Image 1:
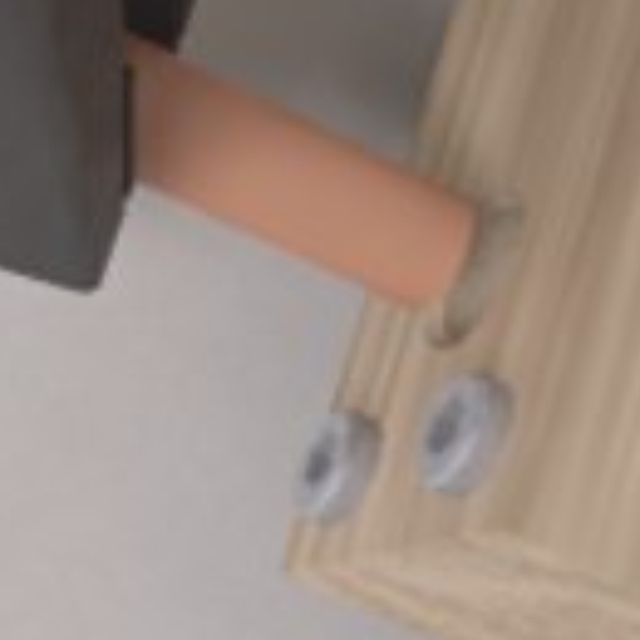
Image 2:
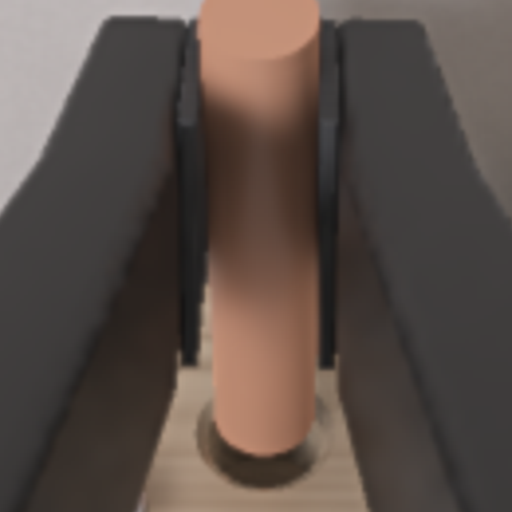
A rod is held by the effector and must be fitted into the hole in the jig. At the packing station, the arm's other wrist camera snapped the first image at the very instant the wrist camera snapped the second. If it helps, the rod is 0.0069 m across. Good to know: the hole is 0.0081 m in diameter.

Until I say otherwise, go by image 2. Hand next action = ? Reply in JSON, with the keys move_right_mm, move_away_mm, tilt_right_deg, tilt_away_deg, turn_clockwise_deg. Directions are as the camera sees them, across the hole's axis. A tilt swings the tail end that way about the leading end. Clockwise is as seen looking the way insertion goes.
{"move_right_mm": 0.0, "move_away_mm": -0.2, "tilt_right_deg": 0, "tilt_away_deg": 0, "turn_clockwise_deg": 0}
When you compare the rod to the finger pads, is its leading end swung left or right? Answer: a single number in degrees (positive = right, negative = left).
0
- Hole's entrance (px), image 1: x=472, y=268
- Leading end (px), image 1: x=437, y=253
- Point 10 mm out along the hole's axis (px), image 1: x=317, y=194
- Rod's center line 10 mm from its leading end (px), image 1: x=281, y=179
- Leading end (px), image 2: x=265, y=412
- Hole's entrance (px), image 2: x=265, y=432
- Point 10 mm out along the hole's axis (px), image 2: x=264, y=347
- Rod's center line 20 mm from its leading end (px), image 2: x=262, y=230
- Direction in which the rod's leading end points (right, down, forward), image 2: [-0.02, 0.67, 0.74]
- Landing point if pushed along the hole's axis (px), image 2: x=265, y=430
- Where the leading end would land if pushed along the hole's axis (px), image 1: x=470, y=268
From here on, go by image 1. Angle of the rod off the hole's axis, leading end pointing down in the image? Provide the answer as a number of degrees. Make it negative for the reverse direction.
0
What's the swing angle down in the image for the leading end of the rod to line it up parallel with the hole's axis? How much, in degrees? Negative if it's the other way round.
0
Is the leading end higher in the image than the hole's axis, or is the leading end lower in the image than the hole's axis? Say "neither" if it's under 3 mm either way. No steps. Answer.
neither
